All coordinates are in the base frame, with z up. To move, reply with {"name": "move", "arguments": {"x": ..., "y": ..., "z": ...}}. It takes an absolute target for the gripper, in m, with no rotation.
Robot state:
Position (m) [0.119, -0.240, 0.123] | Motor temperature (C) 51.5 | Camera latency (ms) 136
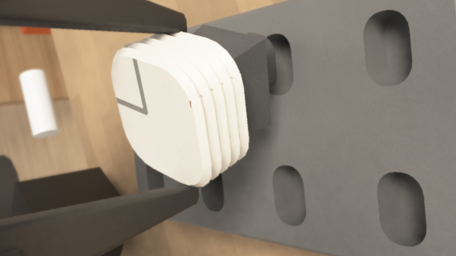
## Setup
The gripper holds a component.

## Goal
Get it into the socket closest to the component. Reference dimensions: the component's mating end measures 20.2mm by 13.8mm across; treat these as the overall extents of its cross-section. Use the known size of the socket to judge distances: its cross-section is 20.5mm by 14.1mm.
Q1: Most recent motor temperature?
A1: 51.5 C
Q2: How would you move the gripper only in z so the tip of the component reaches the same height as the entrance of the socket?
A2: {"name": "move", "arguments": {"x": 0.119, "y": -0.240, "z": 0.116}}
